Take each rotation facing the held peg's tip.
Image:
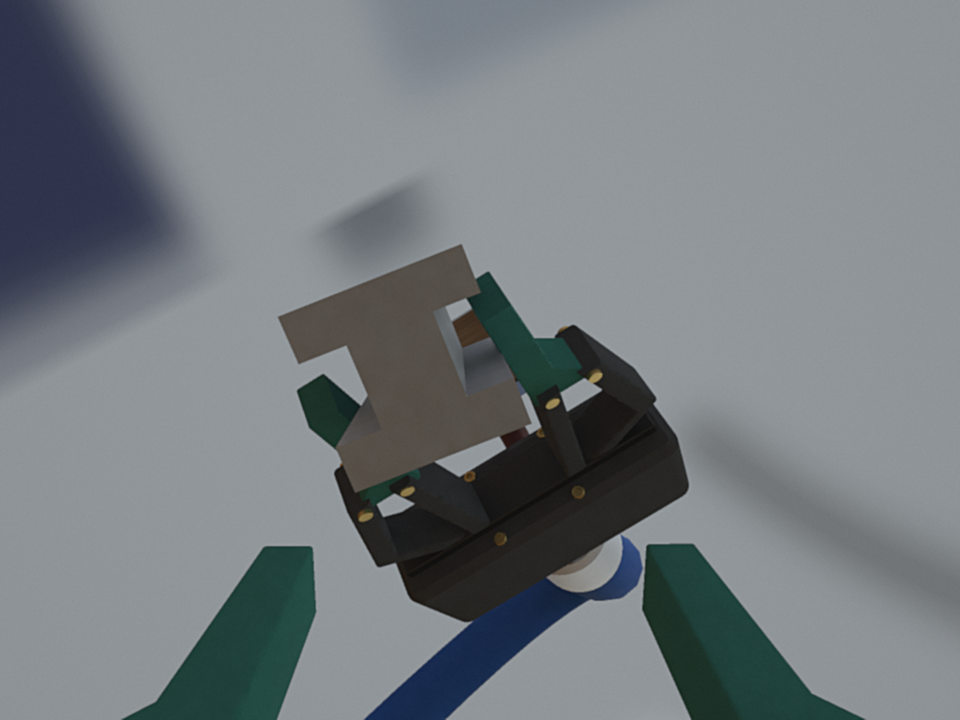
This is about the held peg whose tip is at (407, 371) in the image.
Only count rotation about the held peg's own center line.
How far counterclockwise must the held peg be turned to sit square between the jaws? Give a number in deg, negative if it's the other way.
10
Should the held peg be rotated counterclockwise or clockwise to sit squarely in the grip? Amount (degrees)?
counterclockwise, 10°
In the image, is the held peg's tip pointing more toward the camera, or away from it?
toward
